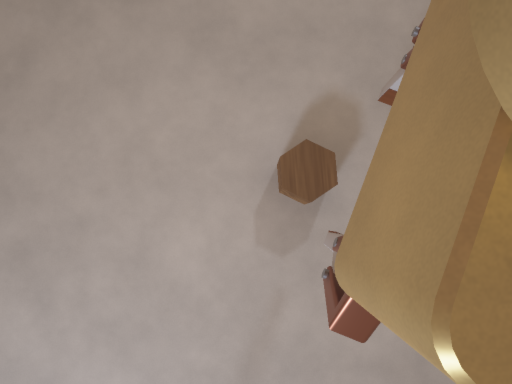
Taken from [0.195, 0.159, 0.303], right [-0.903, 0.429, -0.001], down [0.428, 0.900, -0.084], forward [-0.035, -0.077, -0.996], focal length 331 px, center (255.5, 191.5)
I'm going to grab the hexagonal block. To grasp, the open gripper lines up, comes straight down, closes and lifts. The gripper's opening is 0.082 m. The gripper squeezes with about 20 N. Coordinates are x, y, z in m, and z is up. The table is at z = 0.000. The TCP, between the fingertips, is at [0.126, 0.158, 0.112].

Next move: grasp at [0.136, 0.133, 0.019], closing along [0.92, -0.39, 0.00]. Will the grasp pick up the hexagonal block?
Yes
